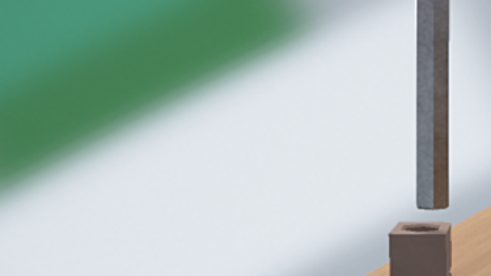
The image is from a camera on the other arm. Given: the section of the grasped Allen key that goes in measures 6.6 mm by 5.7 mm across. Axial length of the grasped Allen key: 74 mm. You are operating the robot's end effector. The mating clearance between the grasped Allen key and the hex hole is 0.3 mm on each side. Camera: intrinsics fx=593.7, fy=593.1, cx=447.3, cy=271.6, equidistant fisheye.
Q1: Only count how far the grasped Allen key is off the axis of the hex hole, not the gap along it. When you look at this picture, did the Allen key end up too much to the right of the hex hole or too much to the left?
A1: right

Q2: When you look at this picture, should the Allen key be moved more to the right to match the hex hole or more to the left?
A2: left

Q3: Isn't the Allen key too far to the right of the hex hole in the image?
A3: Yes

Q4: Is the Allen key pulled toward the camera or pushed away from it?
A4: pulled
